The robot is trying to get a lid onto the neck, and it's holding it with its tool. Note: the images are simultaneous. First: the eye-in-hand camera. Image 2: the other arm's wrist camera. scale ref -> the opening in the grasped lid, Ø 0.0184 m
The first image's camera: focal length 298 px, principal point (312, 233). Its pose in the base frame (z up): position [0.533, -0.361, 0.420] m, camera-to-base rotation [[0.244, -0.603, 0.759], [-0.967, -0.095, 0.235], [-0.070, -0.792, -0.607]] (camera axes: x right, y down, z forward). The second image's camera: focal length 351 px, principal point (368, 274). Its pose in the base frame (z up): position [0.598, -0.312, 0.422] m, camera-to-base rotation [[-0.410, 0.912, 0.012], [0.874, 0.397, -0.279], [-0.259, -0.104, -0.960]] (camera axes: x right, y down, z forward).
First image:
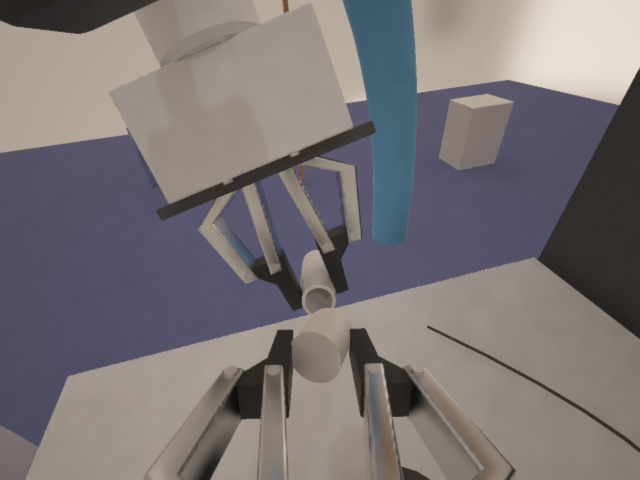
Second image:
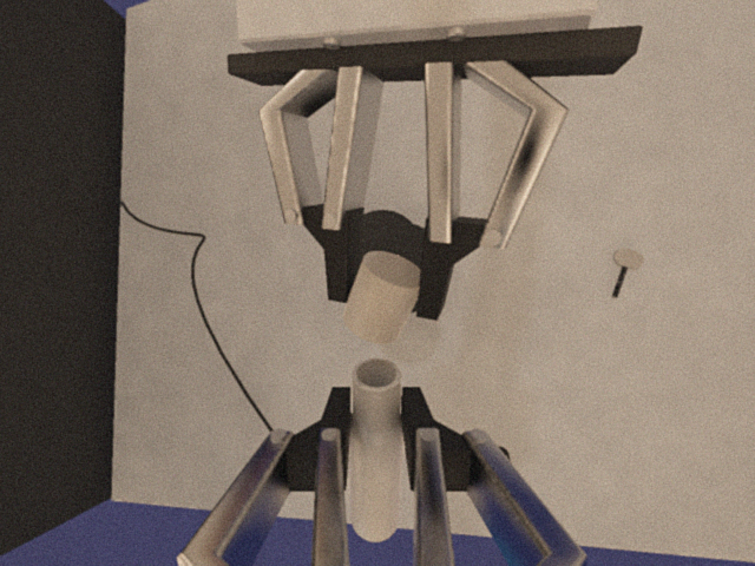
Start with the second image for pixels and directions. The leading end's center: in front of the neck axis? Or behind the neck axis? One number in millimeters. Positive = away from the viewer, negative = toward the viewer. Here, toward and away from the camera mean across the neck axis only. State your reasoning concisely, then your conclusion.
The second image: leading end at (371, 322), neck at (376, 372)
The first image: leading end at (330, 329), neck at (318, 301)
Let g be the gap along the axis, d the offset away from the second image's camera, and s the offset to the right in the second image
s ≈ -2.0 mm
In the second image it looks 17.7 mm out along the axis: 0.77 g + 0.64 d + 0.01 s = 17.7
In the first image it looks 13.6 mm out along the axis: 0.36 g + 0.89 d + 0.27 s = 13.6
Solving: g = 14.8 mm, d = 9.9 mm
Answer: 9.9
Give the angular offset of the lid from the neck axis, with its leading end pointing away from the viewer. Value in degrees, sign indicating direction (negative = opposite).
5
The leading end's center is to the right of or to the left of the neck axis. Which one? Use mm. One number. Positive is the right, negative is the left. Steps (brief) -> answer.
Leading end at (371, 322), neck at (376, 372)
Gap along the axis ≈ 14.7 mm
Pushed straight on, it lands at (371, 355)
Its miss has a component of 5.3 px to the left
Scale that way ≈ 2.69 px/mm
Offset = 5.3 / 2.69 = 2.0 mm
Answer: -2.0
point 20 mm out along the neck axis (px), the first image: (319, 317)
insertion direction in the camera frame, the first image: [0.00, -0.14, 0.99]
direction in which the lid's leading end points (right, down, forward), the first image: [0.33, -0.16, 0.93]
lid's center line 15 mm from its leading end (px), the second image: (385, 290)
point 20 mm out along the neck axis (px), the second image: (377, 325)
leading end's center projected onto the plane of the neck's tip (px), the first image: (329, 316)
